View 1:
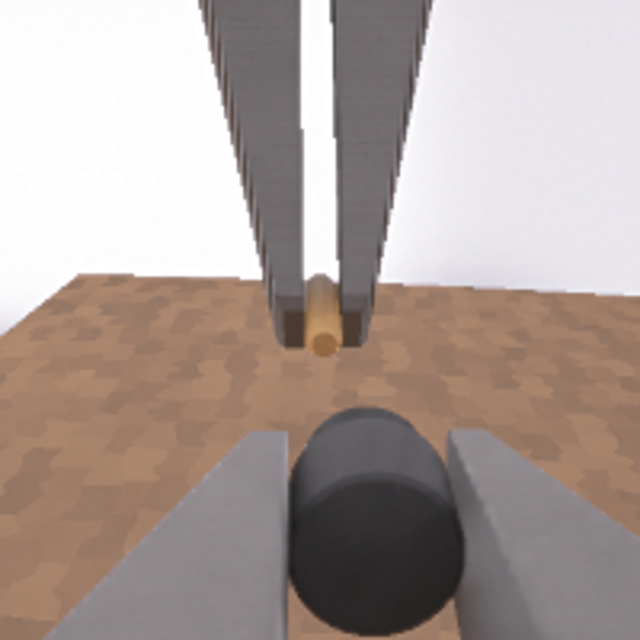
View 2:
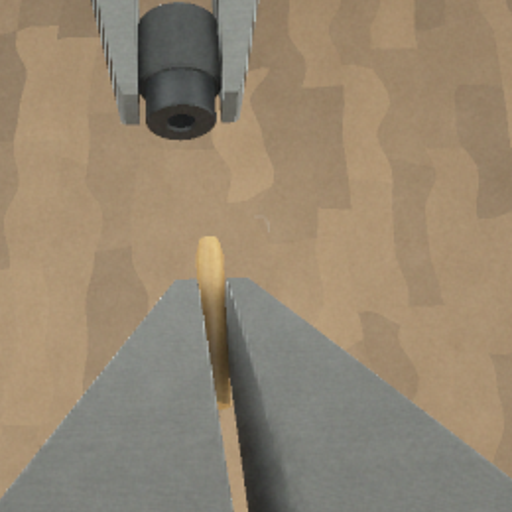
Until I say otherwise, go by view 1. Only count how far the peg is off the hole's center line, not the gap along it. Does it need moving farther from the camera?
Yes.
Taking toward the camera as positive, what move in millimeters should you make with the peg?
-6.2 mm
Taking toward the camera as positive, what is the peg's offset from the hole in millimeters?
6.2 mm
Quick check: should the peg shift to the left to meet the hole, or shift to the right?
It should shift to the right.
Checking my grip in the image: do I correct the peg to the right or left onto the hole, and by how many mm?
Right, 3.4 mm
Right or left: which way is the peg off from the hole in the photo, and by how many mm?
Left, 3.4 mm
